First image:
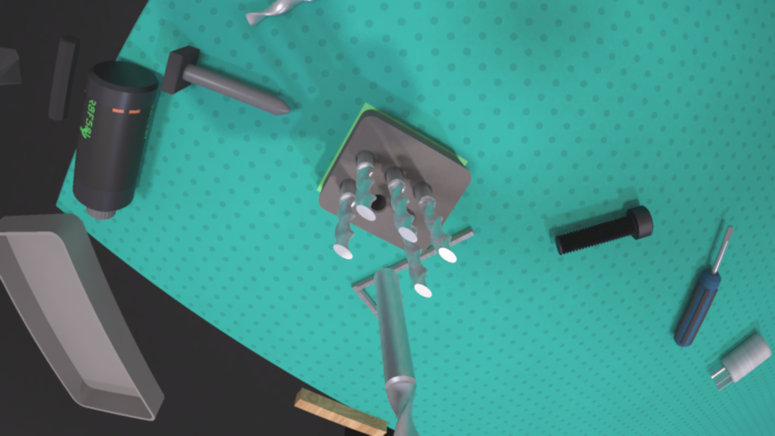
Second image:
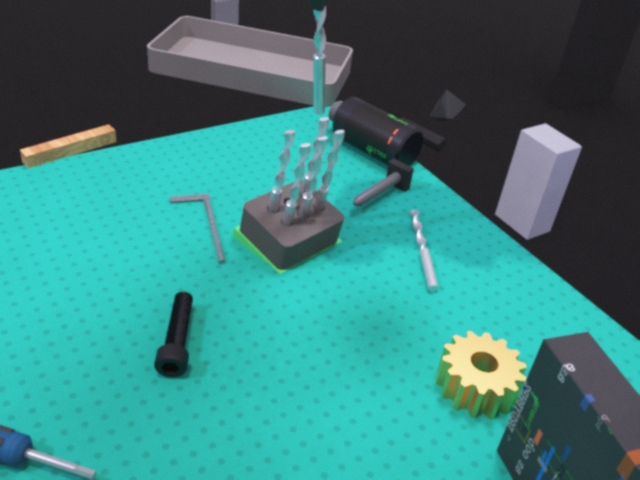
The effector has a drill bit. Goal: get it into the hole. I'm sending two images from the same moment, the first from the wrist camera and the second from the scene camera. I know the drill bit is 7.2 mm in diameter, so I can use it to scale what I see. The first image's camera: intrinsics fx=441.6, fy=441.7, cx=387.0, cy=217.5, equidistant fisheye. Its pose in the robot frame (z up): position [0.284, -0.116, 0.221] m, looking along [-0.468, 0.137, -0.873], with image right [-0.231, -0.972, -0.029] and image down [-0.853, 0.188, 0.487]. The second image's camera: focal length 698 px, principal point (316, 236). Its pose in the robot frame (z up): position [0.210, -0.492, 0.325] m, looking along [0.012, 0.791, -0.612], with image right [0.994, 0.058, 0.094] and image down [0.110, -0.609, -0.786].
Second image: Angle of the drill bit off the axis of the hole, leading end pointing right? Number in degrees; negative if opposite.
11.4

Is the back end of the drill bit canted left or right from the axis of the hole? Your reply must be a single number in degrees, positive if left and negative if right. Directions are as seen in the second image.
11.4

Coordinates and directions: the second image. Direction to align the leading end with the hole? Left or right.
Left
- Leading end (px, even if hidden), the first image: (385, 276)
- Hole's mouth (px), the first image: (377, 203)
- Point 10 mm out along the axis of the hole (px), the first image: (378, 210)
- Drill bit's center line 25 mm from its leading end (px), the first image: (394, 339)
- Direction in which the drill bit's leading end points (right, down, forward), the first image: [-0.09, -0.54, 0.84]
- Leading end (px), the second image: (319, 112)
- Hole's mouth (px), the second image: (289, 201)
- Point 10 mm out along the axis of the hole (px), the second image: (292, 190)
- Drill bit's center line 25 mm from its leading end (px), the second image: (319, 77)
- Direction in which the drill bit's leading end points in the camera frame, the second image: [0.00, 0.73, 0.69]
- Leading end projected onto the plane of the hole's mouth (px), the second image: (296, 203)
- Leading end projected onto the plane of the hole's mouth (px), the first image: (377, 192)

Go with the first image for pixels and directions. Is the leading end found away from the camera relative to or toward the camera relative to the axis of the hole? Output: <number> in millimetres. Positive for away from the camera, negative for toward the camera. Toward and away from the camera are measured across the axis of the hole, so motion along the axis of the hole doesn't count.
-5.4

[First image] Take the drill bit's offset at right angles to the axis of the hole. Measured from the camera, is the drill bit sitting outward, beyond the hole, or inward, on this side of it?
Inward
